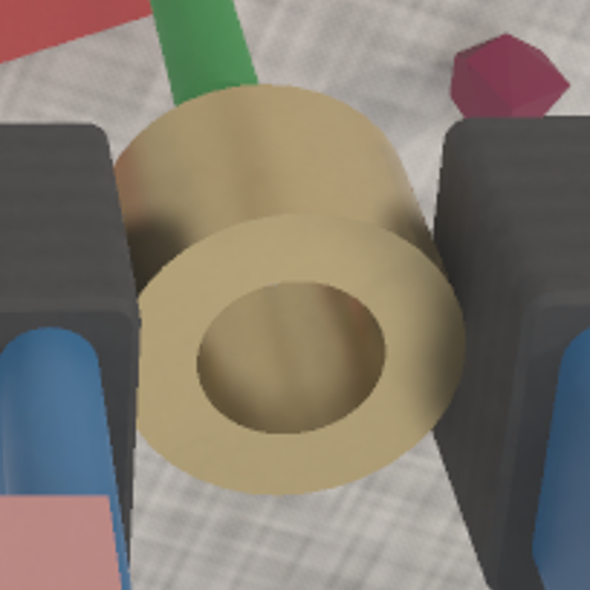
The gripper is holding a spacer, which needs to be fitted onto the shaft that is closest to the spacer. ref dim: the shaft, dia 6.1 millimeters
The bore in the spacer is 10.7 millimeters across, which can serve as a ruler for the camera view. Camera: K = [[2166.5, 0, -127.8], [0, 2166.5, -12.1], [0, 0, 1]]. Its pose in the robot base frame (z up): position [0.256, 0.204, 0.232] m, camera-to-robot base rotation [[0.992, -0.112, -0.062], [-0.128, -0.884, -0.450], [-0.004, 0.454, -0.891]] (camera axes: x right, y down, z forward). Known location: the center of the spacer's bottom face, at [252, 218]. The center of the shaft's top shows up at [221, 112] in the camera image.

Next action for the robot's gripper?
It's lined up and straight, so guide it straight on.

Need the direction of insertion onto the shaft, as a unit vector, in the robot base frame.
[0.00, 0.00, -1.00]

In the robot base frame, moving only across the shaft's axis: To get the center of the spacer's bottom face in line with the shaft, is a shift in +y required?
no

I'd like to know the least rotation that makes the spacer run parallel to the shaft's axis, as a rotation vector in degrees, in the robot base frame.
[0, 0, 0]

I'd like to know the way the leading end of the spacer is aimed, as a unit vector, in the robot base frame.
[0.00, 0.00, -1.00]

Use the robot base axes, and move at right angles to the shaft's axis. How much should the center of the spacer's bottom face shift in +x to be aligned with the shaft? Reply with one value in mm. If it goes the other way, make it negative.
0
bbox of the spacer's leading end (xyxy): [96, 82, 409, 346]
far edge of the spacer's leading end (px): [286, 340]
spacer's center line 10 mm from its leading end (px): [278, 312]
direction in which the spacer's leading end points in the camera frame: [0.01, -0.45, 0.89]
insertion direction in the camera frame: [0.00, -0.45, 0.89]
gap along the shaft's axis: 15 mm
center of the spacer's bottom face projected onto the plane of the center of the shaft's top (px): [219, 97]
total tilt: 0°
